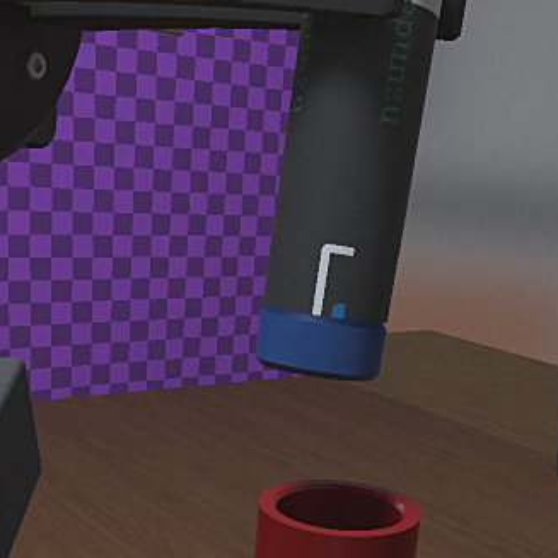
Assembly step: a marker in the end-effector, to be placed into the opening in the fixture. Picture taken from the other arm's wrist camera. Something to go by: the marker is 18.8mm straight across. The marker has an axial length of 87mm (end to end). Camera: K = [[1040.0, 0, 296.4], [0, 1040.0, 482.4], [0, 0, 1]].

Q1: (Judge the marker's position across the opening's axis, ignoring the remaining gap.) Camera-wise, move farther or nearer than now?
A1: Nearer
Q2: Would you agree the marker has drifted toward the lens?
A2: No
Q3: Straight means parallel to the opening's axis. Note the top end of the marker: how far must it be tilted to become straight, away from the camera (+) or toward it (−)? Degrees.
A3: -7°
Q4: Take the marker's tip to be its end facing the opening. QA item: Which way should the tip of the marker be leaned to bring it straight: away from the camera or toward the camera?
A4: The tip should be leaned 7° away from the camera.
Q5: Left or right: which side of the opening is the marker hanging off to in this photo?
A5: left
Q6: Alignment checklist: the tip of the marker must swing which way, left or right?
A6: right
